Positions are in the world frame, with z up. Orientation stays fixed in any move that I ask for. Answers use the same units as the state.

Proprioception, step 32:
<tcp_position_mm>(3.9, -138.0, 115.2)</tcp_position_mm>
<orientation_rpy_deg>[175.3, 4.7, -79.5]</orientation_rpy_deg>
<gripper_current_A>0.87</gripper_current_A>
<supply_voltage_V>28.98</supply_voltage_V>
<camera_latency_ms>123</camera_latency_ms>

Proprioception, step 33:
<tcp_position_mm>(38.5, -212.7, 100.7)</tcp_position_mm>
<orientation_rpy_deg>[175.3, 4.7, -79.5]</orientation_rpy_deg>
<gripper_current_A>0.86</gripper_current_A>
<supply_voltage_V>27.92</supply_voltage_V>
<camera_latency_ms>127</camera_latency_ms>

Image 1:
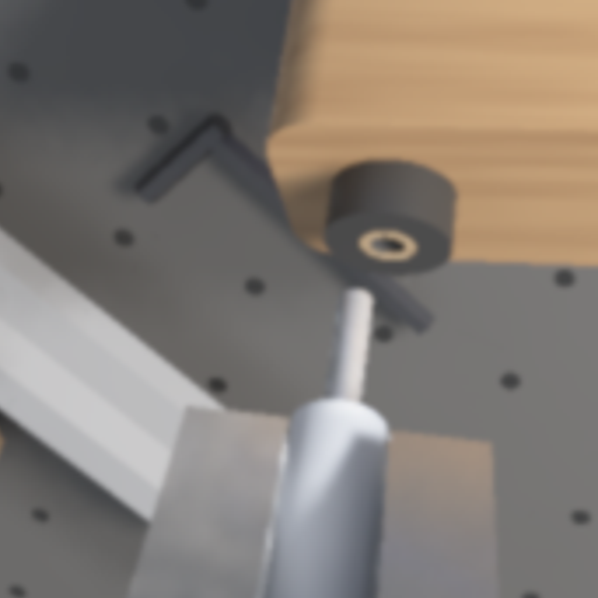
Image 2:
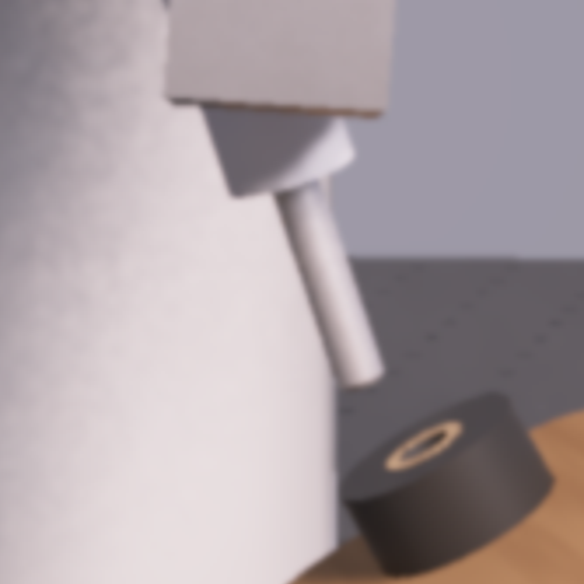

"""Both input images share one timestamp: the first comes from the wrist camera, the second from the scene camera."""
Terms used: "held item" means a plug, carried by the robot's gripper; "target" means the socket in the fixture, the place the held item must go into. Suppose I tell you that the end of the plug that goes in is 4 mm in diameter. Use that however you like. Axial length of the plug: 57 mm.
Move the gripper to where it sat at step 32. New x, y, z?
(3.9, -138.0, 115.2)
